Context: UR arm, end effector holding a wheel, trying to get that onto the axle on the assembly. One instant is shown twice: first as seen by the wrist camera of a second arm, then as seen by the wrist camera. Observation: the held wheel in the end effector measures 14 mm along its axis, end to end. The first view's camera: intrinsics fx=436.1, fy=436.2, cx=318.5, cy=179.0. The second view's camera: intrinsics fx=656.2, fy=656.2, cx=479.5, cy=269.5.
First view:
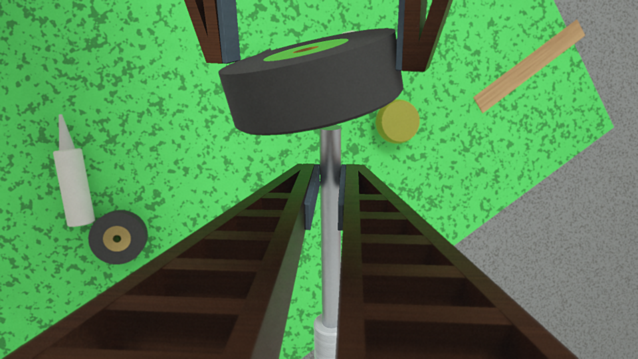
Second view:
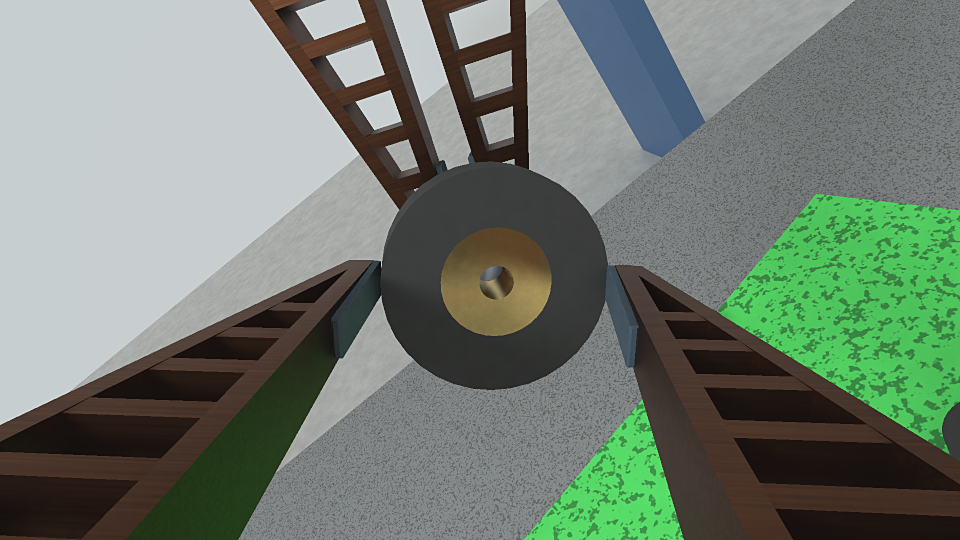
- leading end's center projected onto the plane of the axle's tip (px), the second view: x=489, y=254
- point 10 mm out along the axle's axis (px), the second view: x=487, y=310
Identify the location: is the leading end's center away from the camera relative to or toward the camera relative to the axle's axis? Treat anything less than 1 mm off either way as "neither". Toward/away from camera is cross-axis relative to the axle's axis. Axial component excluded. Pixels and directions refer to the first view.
toward
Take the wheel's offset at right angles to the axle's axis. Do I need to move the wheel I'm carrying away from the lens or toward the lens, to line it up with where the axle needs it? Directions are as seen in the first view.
I need to move it away from the lens.
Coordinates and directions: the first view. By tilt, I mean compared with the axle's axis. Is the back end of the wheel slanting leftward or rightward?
It slants leftward.
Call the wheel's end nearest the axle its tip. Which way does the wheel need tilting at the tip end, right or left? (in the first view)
Left
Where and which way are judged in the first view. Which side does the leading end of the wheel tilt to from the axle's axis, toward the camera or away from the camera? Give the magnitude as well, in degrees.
away, 0.8°
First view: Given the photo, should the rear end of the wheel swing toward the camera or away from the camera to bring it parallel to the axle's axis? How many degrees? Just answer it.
away, 0.8°
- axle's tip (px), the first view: x=330, y=127
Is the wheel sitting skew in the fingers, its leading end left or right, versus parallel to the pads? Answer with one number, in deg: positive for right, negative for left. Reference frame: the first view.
+10.6
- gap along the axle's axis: 7.8 mm
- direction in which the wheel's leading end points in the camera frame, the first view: [0.22, 0.90, 0.38]
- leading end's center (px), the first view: x=318, y=105
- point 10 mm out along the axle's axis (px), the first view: x=330, y=90
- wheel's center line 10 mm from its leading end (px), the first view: x=309, y=65
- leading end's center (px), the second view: x=487, y=266
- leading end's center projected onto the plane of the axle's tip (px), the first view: x=318, y=136
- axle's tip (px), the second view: x=490, y=293
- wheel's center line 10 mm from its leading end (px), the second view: x=493, y=277
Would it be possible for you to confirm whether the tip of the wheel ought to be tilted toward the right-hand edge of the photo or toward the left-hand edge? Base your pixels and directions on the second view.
It ought to be tilted toward the right-hand edge.
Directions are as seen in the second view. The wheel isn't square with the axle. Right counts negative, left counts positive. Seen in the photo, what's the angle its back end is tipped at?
-9.7°
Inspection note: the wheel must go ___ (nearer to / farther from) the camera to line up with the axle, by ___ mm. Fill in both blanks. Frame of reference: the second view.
Farther from, 8.7 mm
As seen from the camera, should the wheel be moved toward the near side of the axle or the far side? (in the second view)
far
